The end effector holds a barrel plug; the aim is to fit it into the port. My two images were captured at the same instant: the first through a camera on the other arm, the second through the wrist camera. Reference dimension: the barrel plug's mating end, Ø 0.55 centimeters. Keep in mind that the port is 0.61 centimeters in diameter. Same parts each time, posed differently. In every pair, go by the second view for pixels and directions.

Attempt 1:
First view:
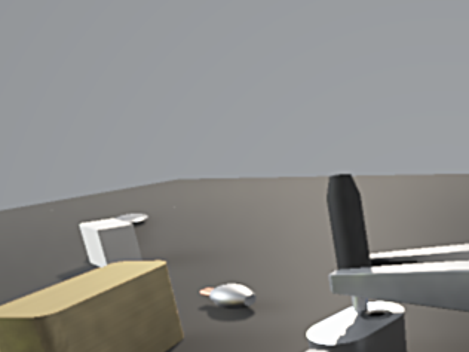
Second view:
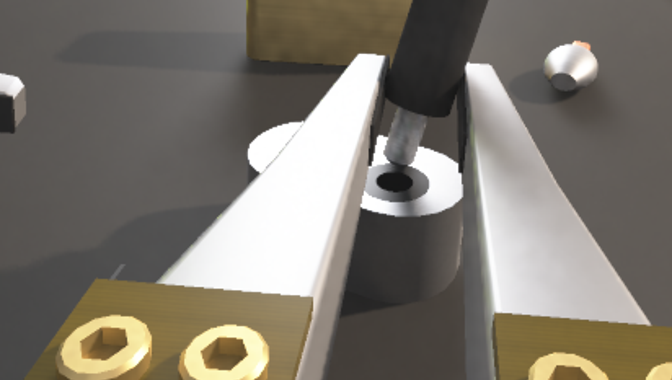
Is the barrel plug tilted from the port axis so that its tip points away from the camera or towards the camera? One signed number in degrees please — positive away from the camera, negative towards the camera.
-7.6
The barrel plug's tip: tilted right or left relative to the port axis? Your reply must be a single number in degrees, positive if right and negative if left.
-13.3
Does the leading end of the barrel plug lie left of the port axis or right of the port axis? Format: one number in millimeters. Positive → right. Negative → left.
0
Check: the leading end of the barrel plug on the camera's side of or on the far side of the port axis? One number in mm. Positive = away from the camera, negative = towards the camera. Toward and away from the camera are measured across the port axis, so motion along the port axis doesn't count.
5
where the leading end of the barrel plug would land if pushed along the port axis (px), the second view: (396, 164)

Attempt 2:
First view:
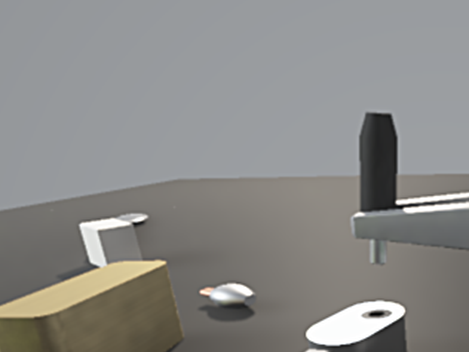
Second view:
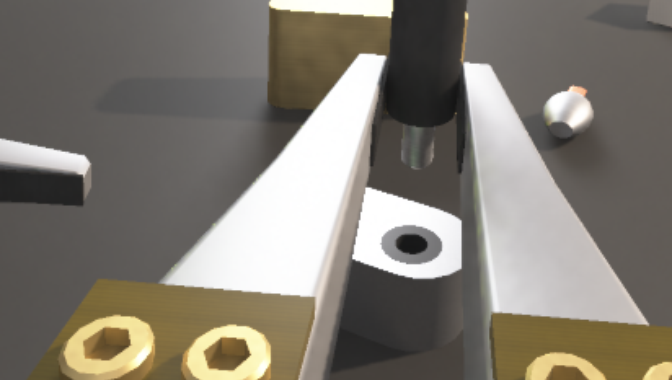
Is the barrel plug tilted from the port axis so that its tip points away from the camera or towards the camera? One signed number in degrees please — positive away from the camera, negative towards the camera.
5.3
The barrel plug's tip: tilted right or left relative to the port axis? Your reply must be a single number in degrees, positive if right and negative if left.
0.2
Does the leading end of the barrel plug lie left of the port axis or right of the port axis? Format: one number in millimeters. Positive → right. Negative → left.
0
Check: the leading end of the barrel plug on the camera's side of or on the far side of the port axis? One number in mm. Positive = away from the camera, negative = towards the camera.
-2
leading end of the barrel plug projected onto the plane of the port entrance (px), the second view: (408, 251)
